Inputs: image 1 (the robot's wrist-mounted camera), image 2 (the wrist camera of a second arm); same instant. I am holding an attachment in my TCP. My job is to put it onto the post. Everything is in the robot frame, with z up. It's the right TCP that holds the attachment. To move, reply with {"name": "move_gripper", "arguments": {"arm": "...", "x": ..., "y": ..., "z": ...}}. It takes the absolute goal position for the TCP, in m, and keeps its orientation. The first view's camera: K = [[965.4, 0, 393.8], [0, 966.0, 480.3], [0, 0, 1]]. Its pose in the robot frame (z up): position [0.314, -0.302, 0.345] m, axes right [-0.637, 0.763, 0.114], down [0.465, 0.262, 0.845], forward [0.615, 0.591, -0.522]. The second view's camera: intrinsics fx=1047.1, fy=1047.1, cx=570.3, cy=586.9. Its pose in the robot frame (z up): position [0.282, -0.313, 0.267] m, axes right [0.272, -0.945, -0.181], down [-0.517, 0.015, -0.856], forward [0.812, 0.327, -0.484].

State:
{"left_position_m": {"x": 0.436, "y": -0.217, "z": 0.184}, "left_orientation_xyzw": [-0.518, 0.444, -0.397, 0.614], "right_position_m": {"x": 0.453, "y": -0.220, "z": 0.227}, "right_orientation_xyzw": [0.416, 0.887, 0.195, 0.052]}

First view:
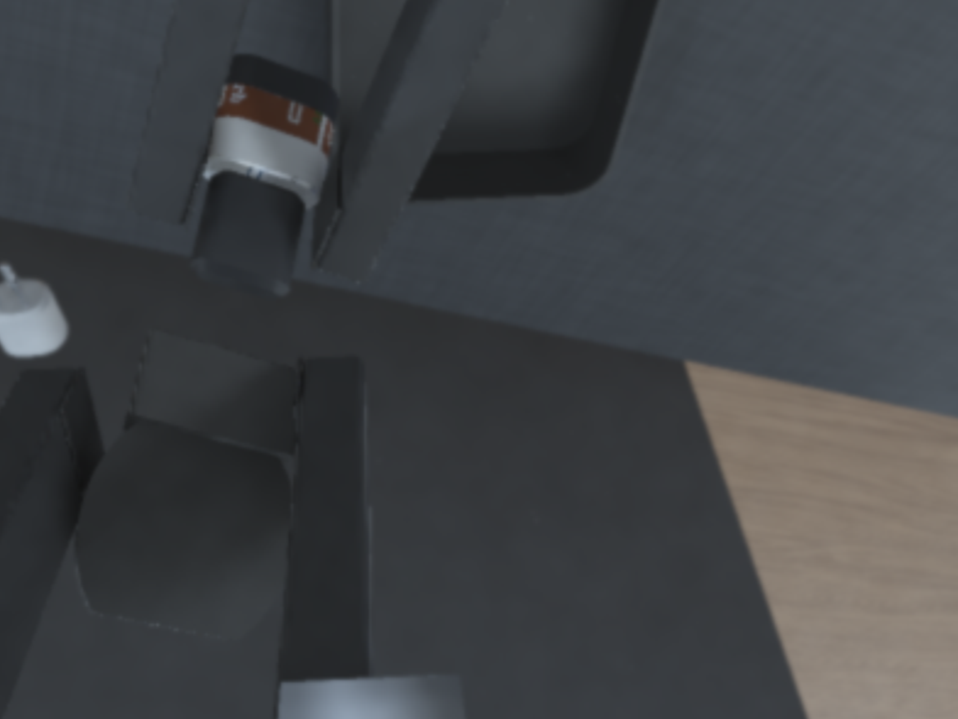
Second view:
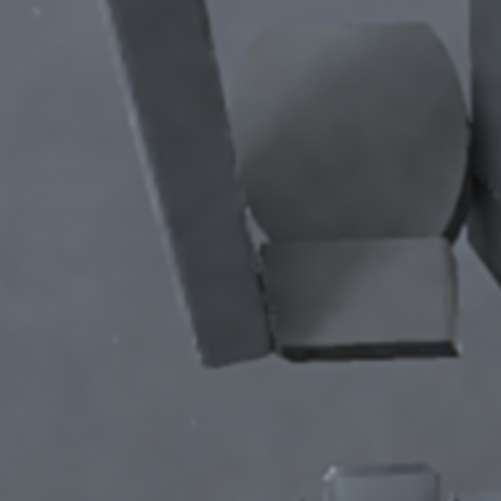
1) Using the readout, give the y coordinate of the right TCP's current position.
-0.220 m
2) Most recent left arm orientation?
[-0.518, 0.444, -0.397, 0.614]
